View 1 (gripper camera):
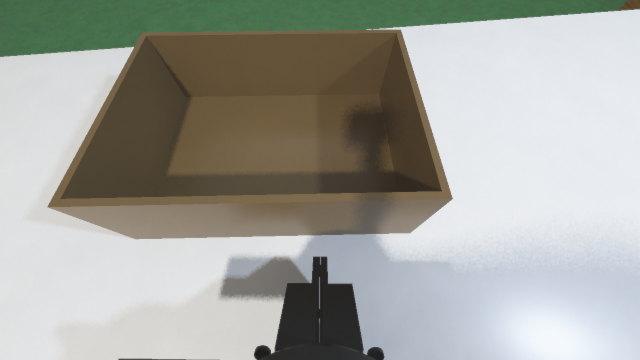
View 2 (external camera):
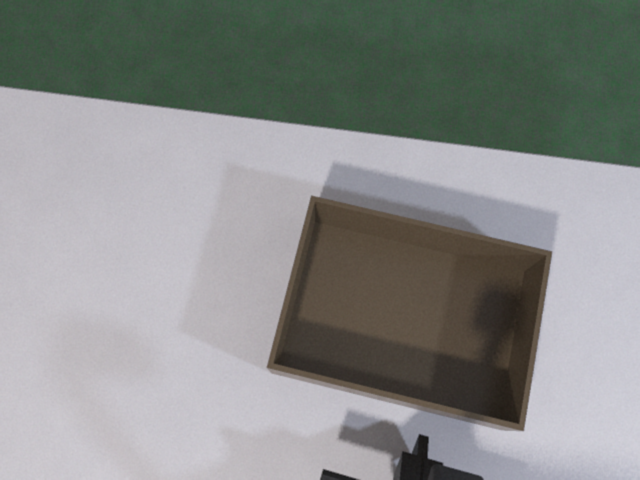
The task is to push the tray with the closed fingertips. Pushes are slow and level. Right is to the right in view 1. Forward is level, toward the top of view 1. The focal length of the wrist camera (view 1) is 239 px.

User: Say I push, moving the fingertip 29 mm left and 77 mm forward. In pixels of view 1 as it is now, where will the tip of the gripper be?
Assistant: [279, 159]

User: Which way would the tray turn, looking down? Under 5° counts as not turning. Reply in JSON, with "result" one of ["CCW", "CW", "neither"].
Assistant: {"result": "neither"}

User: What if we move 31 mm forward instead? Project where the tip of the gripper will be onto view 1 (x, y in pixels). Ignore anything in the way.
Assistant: [319, 219]

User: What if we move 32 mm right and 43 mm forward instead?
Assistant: [369, 202]
